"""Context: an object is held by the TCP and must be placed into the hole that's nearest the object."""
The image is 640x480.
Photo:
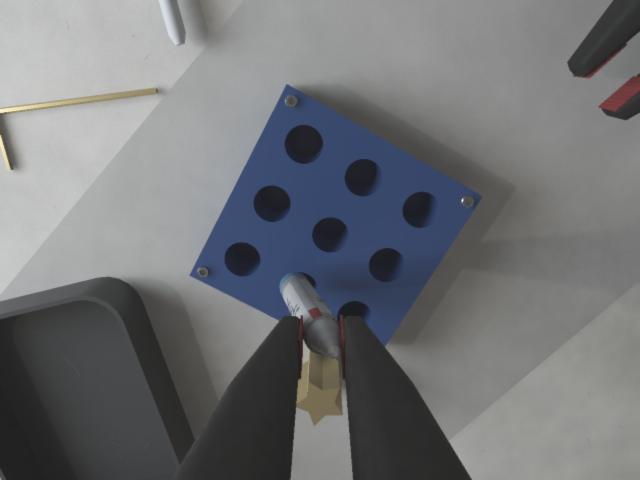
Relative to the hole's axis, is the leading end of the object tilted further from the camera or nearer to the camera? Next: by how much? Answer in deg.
Further, 8°
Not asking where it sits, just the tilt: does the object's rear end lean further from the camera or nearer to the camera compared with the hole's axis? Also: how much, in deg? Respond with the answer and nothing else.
Nearer, 8°
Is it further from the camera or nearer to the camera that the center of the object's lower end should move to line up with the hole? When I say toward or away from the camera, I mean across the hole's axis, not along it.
Further
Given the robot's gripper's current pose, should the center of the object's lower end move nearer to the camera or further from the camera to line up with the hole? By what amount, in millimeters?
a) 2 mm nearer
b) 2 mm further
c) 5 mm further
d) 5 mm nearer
c
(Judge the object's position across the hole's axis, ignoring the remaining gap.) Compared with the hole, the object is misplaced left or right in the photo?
Left
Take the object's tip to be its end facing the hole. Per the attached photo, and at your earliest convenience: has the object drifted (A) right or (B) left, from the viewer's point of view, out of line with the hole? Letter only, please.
B
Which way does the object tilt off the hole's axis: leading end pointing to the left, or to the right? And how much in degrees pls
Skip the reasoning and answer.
Left, 11°
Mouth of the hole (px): x=299, y=288
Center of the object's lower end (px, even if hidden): x=293, y=285
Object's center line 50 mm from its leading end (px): x=314, y=319
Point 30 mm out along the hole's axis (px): x=296, y=313
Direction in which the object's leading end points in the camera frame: [-0.21, -0.16, 0.96]
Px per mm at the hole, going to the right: 2.0
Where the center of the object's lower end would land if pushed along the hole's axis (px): x=294, y=278
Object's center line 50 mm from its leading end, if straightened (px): x=286, y=333
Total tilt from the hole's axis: 13°
